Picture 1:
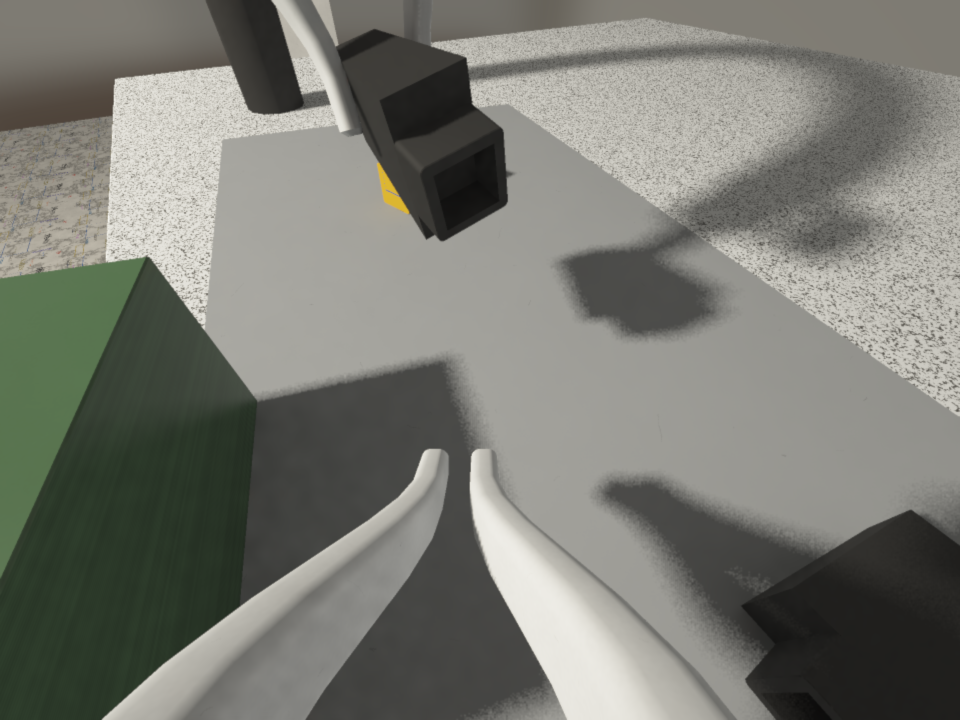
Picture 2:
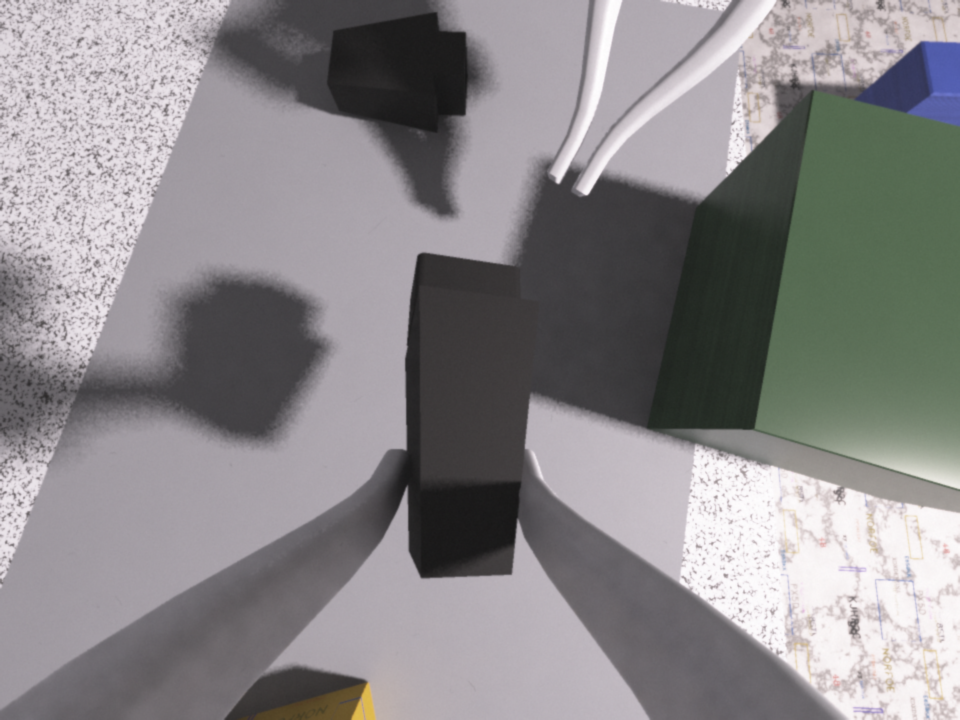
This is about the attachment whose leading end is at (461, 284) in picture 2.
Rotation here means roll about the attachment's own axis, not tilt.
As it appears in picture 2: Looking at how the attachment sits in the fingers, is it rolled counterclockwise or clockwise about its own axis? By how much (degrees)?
clockwise, 14°
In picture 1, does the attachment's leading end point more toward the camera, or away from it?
toward
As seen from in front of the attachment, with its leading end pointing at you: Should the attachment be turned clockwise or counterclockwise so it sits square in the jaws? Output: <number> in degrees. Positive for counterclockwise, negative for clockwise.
-14
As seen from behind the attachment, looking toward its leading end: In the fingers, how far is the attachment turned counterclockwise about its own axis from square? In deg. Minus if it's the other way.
-14
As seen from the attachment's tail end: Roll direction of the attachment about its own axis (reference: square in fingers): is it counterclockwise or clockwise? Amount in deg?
clockwise, 14°
